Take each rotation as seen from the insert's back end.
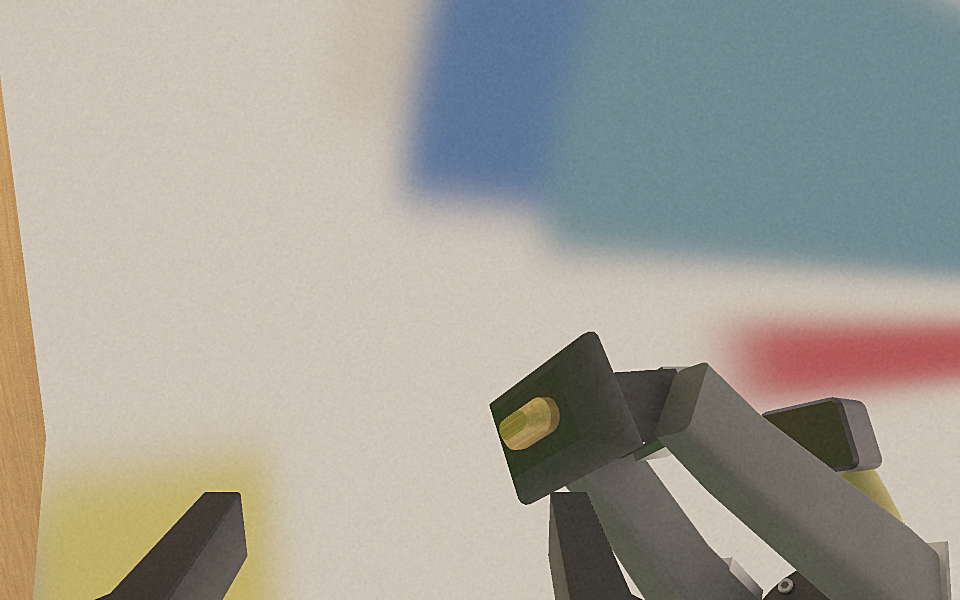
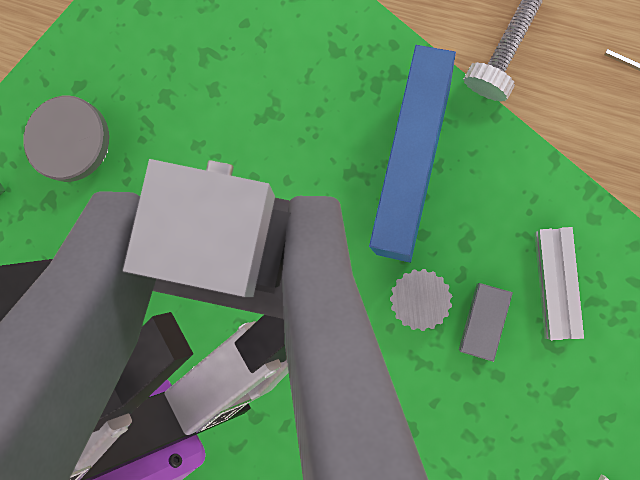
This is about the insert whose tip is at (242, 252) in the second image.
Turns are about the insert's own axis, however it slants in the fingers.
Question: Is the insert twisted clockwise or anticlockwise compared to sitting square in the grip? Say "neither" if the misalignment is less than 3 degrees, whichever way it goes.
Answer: clockwise
